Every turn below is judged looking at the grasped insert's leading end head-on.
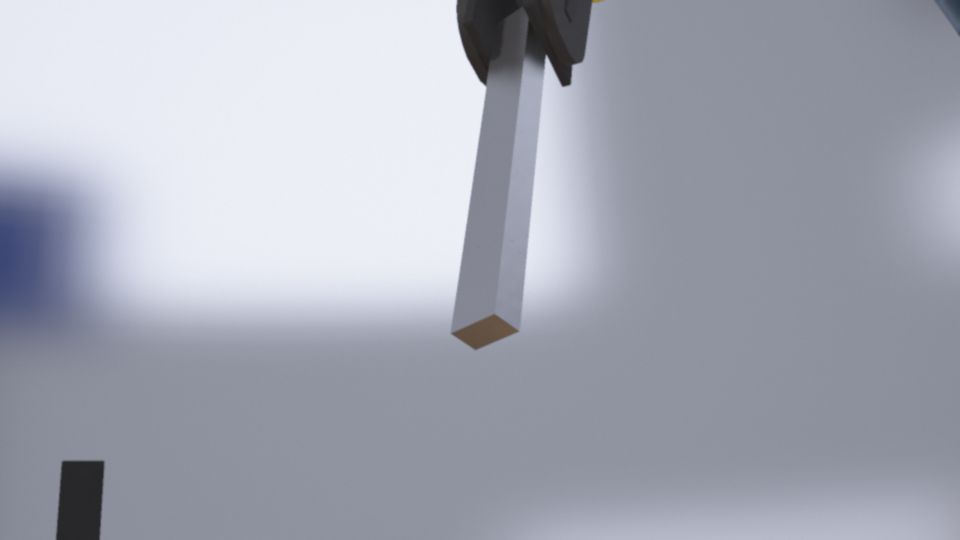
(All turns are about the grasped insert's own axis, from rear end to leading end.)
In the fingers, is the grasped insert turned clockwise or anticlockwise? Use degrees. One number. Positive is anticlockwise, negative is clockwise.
+18
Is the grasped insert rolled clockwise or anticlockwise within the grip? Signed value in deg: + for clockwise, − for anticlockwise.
-18
